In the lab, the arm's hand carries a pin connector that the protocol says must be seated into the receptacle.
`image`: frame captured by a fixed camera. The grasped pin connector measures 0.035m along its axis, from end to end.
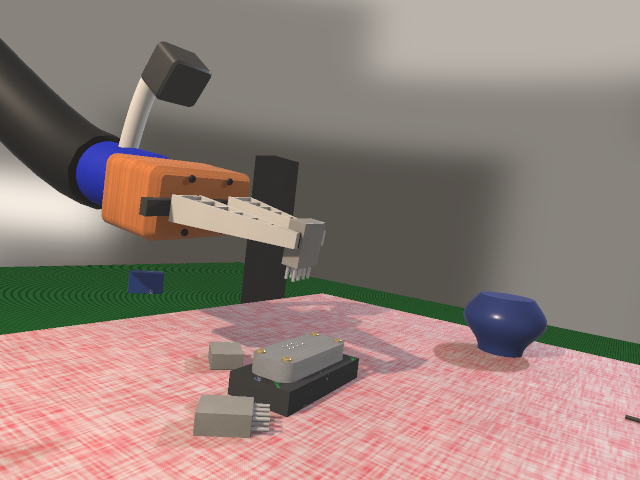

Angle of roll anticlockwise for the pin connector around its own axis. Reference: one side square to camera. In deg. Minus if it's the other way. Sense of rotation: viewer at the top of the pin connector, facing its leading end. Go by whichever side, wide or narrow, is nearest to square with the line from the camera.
-32
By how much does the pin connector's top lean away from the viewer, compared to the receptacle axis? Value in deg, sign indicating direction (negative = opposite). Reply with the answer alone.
-8
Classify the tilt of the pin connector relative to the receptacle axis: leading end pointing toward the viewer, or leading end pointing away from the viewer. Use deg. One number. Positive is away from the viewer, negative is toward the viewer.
+8
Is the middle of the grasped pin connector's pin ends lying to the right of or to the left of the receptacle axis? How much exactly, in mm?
left, 3.0 mm
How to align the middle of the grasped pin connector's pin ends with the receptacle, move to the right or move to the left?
right
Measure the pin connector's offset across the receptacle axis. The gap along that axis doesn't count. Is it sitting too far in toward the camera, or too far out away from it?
Too far in toward the camera
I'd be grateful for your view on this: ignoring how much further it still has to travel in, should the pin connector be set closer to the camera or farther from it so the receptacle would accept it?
farther
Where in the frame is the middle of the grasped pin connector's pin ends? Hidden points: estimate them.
(296, 278)
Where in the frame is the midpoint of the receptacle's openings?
(294, 345)
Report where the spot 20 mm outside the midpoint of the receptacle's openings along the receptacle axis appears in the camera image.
(297, 314)
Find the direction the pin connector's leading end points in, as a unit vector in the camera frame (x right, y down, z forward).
[-0.20, 0.96, 0.19]
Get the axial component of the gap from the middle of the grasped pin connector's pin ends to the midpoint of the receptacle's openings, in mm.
45.7 mm
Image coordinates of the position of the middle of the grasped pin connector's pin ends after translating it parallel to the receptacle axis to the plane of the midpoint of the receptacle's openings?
(288, 353)
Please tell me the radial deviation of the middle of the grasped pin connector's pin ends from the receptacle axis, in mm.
17.1 mm
